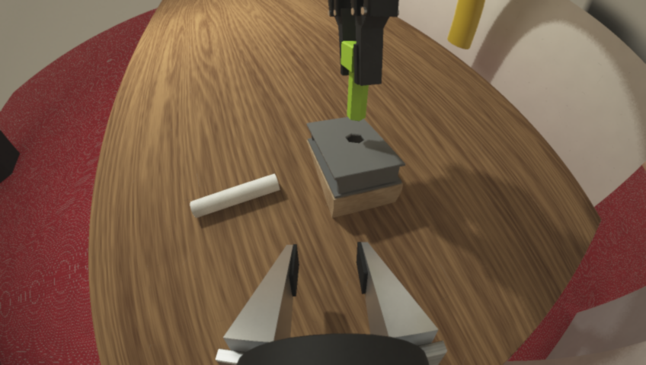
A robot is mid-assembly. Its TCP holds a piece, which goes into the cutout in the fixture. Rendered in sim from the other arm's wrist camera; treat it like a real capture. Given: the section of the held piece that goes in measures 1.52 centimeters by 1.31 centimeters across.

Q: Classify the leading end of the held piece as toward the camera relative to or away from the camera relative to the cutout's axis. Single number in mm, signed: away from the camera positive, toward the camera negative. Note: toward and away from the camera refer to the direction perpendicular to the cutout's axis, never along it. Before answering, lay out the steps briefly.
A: Tip at [356, 117], cutout at [355, 138]
Gap along the axis ≈ 21.8 mm
Pushed straight in, it lands at [355, 140]
Its miss has a component of 2.5 px toward the camera
Scale that way ≈ 0.59 px/mm
Offset = 2.5 / 0.59 = 4.2 mm
=> -4.2
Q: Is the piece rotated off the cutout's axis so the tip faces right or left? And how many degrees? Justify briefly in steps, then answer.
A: Tip at [356, 117]
20 mm back along its center line: [357, 94]
If it were straight, that would be at [356, 94]
The difference has a component of 1.0 px right
At about 1.31 px/mm, that's 1.0 / 1.31 = 0.8 mm
Its rear end leans asin(0.8 / 20) = 2° that way, so its tip points left
=> left, 2 degrees
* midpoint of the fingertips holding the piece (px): [359, 78]
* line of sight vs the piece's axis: 62 degrees
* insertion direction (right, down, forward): [0.03, 0.76, 0.65]
